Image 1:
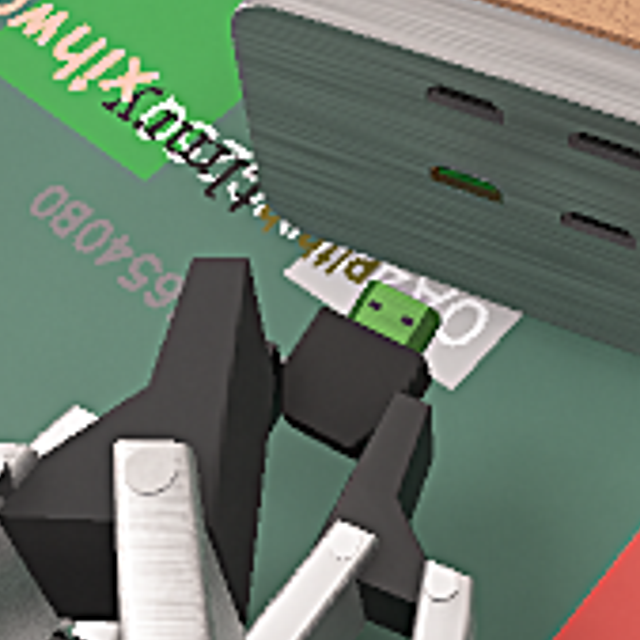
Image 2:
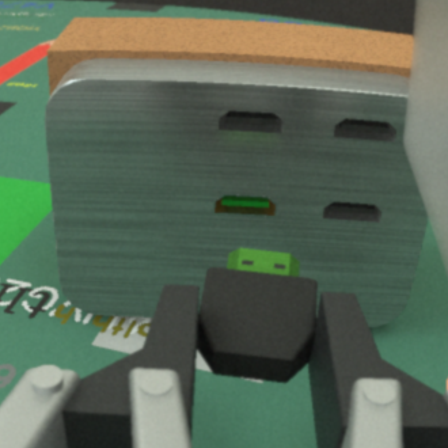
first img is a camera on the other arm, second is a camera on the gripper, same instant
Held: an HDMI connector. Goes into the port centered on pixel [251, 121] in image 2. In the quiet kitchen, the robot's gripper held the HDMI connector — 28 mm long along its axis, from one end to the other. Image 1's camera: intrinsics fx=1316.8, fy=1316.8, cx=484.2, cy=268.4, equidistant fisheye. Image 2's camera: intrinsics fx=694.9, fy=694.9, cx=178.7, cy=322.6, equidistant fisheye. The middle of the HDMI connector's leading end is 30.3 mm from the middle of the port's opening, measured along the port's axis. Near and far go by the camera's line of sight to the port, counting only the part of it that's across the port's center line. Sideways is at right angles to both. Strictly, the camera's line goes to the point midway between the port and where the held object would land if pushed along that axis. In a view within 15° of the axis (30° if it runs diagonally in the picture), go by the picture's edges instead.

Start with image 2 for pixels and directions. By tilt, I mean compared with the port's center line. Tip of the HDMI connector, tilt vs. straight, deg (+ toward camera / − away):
8°
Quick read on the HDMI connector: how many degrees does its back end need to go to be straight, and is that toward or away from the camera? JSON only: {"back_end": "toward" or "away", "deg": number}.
{"back_end": "toward", "deg": 8}
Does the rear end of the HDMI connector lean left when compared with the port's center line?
yes
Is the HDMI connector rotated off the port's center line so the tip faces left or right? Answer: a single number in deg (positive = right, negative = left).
+7
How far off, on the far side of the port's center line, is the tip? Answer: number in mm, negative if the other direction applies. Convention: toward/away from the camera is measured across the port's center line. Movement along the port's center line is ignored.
+16.7
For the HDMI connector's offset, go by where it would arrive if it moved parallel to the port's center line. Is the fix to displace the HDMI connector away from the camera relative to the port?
No
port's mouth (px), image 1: [464, 103]
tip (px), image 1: [406, 298]
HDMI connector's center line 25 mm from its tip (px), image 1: [327, 422]
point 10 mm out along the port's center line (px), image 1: [440, 143]
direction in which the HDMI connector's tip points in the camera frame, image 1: [0.49, -0.79, 0.37]
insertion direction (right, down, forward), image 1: [0.40, -0.74, 0.54]
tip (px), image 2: [264, 258]
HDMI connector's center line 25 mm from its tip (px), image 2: [253, 355]
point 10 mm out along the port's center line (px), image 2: [252, 139]
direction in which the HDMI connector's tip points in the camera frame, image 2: [0.16, -0.73, 0.66]
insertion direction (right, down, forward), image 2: [0.06, -0.62, 0.78]
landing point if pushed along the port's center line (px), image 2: [258, 187]
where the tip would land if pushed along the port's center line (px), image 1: [478, 170]
